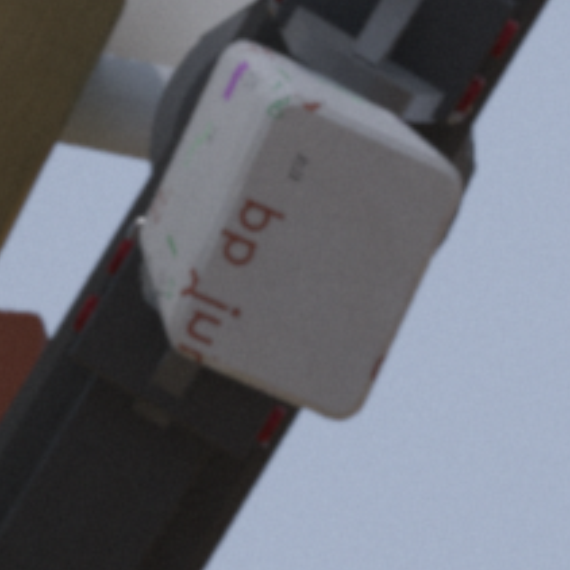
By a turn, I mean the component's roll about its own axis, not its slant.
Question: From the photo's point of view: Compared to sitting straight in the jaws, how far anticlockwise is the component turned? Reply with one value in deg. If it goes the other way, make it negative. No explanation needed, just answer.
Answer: +6
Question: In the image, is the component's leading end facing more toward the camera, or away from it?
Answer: toward
